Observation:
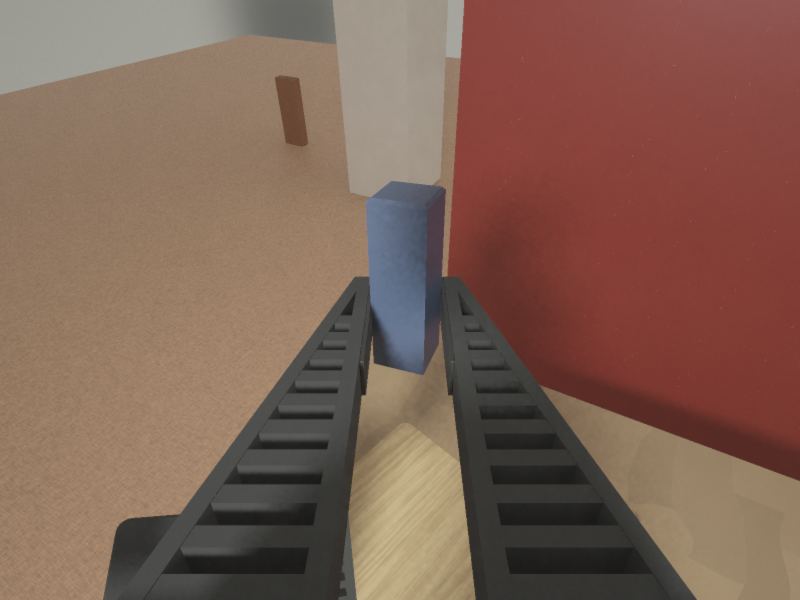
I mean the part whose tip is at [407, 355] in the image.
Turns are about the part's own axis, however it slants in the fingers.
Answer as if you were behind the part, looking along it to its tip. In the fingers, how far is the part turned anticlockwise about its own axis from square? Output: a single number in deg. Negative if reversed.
-20
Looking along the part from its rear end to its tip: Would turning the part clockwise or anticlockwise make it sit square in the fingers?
anticlockwise
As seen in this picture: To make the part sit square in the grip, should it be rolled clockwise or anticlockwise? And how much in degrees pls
anticlockwise, 20 deg
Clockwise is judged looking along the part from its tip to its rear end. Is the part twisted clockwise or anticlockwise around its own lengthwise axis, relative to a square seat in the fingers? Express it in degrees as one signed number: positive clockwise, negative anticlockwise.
-20
